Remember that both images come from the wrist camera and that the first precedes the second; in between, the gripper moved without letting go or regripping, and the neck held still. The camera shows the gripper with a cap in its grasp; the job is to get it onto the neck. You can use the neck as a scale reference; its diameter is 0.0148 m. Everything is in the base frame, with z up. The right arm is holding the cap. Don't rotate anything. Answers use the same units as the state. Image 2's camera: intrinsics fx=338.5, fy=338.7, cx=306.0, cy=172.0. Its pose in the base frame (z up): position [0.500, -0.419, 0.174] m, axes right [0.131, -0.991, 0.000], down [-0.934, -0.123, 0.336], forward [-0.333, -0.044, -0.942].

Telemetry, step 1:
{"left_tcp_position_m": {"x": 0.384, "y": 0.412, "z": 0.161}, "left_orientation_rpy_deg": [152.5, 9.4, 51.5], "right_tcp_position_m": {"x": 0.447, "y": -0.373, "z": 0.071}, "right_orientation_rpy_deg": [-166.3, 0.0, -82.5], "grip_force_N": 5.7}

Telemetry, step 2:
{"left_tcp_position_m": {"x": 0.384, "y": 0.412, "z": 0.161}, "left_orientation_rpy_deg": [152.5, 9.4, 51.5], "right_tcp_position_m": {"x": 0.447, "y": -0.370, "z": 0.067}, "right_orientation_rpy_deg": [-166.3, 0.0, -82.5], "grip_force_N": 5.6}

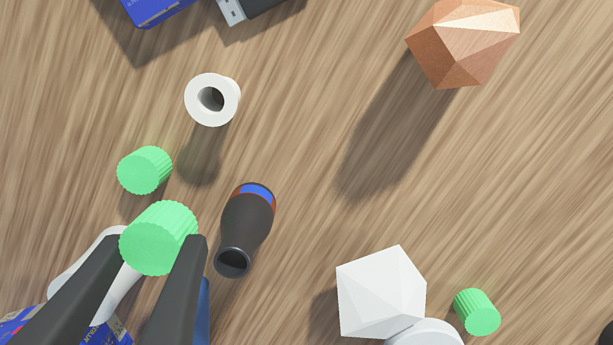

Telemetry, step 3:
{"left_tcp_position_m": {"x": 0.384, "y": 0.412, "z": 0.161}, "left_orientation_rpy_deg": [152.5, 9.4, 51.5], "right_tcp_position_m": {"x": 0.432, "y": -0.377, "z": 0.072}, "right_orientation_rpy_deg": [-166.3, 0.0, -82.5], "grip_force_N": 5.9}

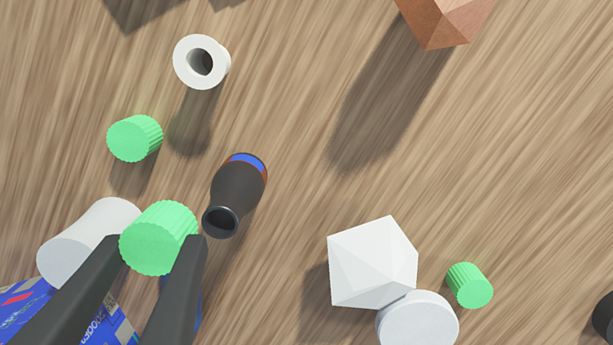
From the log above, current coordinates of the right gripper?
{"x": 0.432, "y": -0.377, "z": 0.072}

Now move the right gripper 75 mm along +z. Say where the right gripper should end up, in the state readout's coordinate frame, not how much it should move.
{"x": 0.432, "y": -0.377, "z": 0.147}
